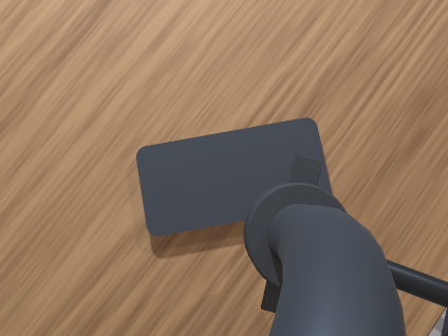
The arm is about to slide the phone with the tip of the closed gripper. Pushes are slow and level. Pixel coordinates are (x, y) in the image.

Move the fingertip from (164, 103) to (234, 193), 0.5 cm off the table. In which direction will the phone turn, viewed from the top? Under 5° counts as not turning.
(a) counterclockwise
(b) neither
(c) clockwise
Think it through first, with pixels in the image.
In the image, it goes mostly down.
The center of mass is at (233, 175).
The push's line passes left of the center of mass.
Pushing down, left of the center of mass, turns it counterclockwise.
Answer: a
